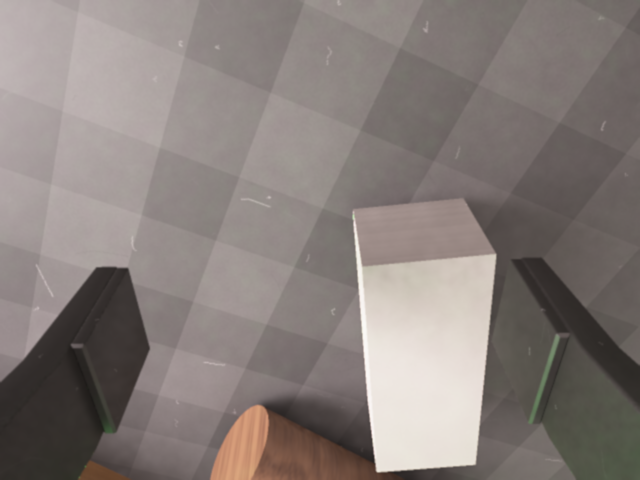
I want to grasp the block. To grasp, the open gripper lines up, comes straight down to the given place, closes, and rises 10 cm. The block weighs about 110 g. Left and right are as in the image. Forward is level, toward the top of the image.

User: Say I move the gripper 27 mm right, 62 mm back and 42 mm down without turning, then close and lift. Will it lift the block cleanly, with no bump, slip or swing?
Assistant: Yes.

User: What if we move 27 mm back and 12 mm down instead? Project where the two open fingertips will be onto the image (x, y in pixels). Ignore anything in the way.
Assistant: (173, 358) and (466, 351)

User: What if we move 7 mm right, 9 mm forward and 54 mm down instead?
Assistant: (210, 175) and (471, 170)

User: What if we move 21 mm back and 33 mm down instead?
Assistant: (186, 292) and (450, 286)

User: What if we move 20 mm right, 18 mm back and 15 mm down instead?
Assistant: (243, 323) and (541, 317)

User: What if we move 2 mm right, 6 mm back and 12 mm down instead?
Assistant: (168, 296) and (487, 289)

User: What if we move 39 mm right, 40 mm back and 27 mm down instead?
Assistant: (312, 352) and (569, 347)
